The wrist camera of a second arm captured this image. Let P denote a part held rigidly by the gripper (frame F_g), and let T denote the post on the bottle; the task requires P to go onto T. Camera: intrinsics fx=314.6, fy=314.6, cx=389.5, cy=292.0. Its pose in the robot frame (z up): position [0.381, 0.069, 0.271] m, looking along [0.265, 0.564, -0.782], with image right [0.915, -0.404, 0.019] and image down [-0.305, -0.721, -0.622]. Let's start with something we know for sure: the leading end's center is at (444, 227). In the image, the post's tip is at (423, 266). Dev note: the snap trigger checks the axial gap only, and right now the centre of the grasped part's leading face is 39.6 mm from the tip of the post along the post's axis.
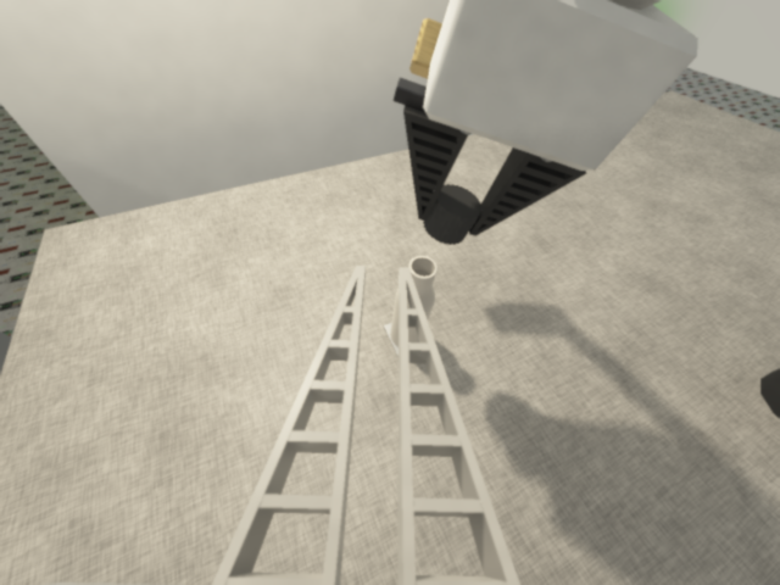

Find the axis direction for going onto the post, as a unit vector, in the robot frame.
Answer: [0.00, 0.11, -0.99]
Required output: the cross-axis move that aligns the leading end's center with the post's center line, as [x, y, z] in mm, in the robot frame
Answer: [-5.4, 3.6, 0.4]
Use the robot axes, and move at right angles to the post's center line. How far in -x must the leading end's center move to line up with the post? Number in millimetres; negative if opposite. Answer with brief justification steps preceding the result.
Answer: Move right ≈ -6.5 mm, along [0.77, -0.63, -0.07]
Move away from the camera ≈ -0.7 mm, along [0.63, 0.77, 0.09]
x: -6.5 × 0.77 + -0.7 × 0.63 = -5.4 mm
So: 5.4
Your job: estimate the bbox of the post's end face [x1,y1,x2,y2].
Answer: [409, 255, 436, 278]
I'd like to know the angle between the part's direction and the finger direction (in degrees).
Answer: 0
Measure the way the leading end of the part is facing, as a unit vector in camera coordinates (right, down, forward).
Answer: [-0.25, 0.55, 0.80]
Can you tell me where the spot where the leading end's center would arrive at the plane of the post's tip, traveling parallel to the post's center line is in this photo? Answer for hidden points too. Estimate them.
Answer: (432, 268)
